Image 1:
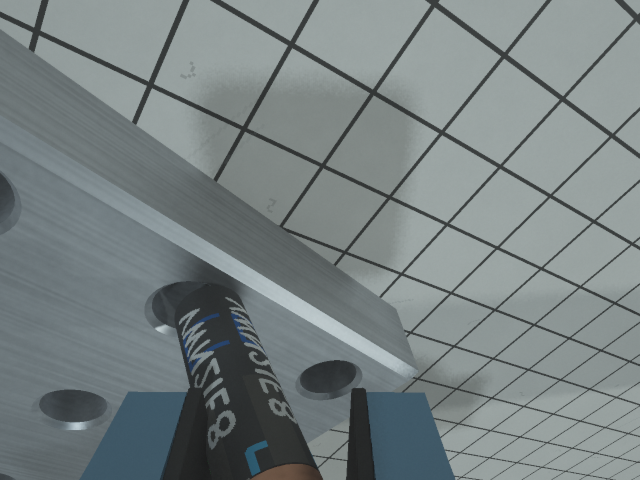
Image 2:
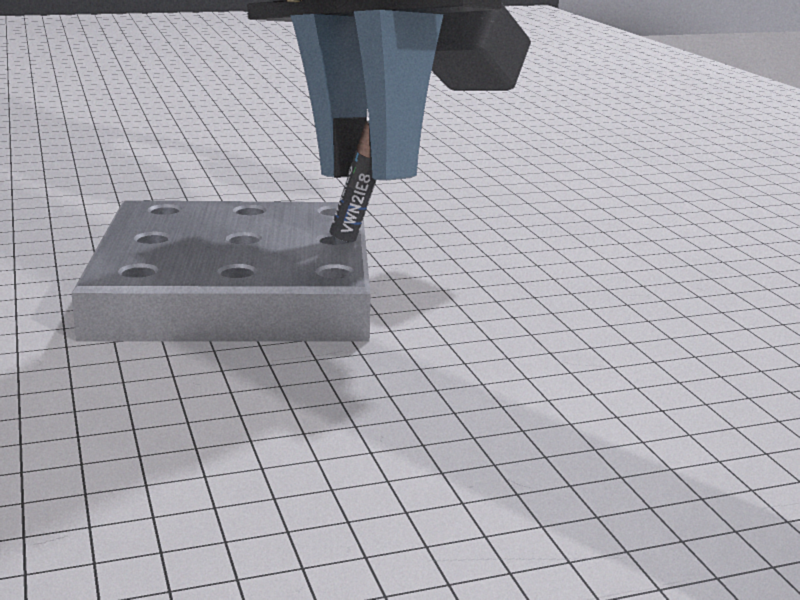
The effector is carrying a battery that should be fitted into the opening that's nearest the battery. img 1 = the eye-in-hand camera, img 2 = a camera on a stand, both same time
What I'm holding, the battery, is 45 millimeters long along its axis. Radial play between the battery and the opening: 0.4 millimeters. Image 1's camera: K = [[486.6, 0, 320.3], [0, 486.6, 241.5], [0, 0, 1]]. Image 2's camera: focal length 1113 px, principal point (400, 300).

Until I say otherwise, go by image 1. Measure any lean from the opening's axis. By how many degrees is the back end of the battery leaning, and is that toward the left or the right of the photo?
11°, toward the right.

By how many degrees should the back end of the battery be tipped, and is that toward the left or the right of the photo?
11°, toward the left.

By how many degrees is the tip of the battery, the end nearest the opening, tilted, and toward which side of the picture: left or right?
11° to the left

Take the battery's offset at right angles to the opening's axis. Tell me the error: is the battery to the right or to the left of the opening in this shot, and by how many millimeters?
To the right, 3.1 millimeters

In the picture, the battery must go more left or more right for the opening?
More left

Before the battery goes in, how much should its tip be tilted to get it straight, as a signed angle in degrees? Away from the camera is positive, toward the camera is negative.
-13°

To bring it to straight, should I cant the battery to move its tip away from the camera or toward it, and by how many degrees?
Tip toward the camera, 13°

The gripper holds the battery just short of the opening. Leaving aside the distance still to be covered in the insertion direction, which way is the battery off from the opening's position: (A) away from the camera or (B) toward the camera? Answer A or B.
B

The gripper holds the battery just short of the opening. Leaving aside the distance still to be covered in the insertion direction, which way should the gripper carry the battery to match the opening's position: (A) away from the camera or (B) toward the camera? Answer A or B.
A

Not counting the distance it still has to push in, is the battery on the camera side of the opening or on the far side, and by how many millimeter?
On the camera side, 1.3 mm.
